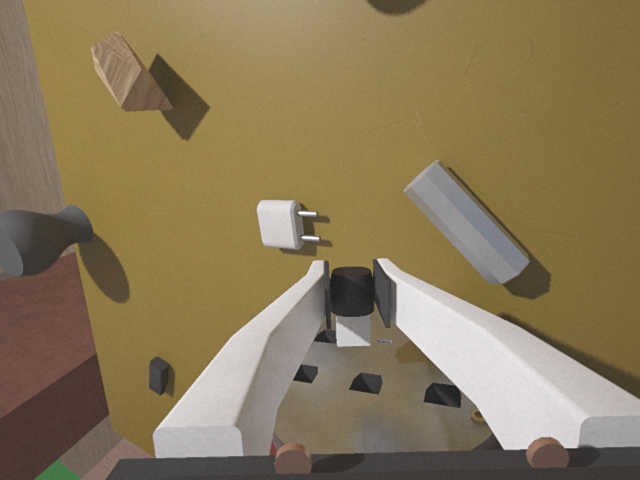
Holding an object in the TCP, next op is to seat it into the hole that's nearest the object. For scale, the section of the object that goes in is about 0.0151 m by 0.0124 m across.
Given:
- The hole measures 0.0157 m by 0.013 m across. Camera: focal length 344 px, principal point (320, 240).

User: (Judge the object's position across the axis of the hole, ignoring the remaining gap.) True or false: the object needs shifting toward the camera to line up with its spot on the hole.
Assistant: False

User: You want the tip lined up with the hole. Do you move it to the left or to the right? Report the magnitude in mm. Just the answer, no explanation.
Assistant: Right, 2.7 mm

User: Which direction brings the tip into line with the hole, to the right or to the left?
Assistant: Right

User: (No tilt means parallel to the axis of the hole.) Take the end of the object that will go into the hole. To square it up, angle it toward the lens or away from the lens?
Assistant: Away from the lens

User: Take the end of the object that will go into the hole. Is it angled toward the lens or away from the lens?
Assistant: Toward the lens

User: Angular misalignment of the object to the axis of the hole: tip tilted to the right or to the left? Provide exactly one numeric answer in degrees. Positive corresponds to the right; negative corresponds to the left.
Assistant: -10.0

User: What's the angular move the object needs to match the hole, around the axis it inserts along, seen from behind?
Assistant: 25.1 degrees clockwise

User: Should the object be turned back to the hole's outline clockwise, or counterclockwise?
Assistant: clockwise

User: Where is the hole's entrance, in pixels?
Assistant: (367, 382)

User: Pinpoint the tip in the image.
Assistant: (352, 340)

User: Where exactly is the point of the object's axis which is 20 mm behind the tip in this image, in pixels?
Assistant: (352, 300)

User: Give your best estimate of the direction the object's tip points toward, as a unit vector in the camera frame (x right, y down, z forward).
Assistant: [0.03, 0.98, 0.19]

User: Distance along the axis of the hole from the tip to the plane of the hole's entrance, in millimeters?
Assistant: 27.9 mm

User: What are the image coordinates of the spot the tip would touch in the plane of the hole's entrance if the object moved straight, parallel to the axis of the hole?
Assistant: (362, 386)
